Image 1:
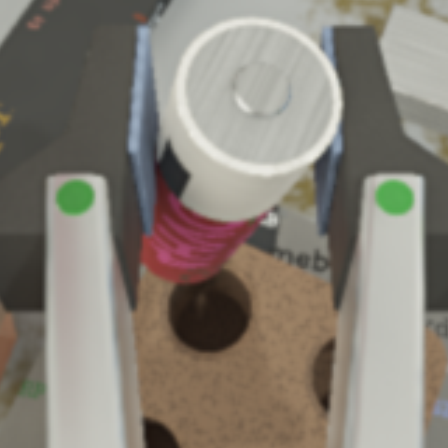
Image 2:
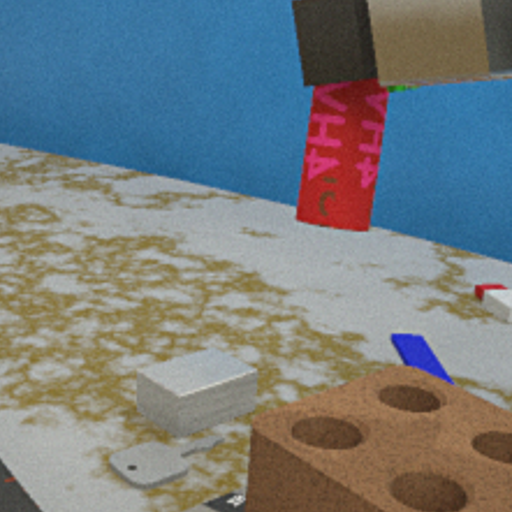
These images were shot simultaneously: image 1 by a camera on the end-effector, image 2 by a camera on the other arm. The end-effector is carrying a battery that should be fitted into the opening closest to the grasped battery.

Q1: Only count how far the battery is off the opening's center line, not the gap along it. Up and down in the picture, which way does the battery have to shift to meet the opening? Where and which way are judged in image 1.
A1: Down
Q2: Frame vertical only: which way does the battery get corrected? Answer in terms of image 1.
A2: Toward the bottom
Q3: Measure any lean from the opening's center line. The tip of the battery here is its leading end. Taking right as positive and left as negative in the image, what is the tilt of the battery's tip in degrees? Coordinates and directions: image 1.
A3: -11°
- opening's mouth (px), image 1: (209, 307)
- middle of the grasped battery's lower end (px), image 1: (183, 229)
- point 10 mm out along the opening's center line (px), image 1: (208, 300)
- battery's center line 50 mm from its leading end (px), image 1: (230, 145)
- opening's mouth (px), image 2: (327, 427)
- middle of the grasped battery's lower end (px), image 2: (331, 226)
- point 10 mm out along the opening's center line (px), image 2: (331, 399)
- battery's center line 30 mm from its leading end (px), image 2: (347, 120)
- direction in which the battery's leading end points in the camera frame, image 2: [-0.13, 0.96, 0.25]
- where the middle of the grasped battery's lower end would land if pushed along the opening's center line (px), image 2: (310, 428)
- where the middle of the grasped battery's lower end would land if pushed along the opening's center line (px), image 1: (196, 289)
